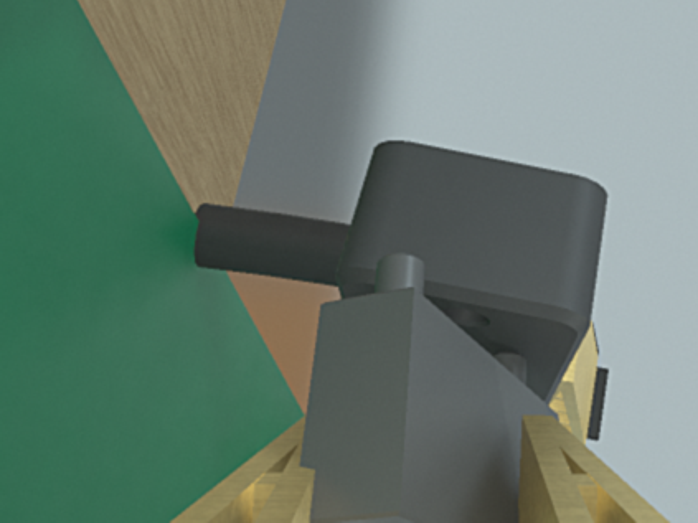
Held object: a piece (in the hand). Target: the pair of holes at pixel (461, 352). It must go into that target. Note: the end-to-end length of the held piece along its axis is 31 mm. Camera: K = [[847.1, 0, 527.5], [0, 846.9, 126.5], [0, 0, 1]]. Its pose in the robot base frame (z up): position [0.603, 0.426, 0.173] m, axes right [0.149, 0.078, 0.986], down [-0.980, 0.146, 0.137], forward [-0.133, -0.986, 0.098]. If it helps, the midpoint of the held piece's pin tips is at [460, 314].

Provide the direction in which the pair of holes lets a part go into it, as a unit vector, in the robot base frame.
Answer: [0.78, -0.62, 0.10]
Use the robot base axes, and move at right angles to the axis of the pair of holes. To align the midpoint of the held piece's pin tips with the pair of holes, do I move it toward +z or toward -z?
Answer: +z
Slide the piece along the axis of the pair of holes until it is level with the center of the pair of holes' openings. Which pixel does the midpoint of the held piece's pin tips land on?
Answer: [461, 308]
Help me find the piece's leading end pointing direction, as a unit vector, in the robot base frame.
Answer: [0.72, -0.69, -0.07]
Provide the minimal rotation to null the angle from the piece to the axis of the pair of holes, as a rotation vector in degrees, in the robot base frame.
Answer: [-7, -8, 5]
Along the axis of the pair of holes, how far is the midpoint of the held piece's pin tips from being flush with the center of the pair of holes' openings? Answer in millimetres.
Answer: 0.9 mm
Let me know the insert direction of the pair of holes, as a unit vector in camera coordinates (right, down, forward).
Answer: [0.17, -0.84, 0.51]
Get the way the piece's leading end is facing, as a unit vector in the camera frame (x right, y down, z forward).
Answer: [-0.02, -0.82, 0.58]
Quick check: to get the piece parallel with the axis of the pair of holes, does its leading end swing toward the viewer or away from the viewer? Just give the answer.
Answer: Toward
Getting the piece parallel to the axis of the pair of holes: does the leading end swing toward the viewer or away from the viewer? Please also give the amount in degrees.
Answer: Toward, 5°
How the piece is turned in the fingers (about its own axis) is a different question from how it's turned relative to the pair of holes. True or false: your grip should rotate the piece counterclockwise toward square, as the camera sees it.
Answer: False
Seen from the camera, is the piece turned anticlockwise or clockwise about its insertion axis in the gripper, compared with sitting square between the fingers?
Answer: Anticlockwise
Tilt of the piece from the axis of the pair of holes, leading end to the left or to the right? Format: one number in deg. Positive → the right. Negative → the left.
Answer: -10
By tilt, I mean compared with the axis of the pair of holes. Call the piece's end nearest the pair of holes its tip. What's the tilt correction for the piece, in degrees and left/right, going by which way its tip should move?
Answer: 10° right
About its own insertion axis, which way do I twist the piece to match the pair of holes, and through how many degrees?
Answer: Clockwise, through 26 degrees.
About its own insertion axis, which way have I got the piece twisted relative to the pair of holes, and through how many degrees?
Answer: Counterclockwise, through 26 degrees.
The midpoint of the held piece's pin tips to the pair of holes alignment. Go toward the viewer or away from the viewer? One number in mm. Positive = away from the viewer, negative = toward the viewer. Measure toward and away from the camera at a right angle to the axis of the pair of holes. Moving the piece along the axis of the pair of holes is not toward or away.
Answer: 21.8
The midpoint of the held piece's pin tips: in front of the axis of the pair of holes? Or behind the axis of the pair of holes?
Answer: In front
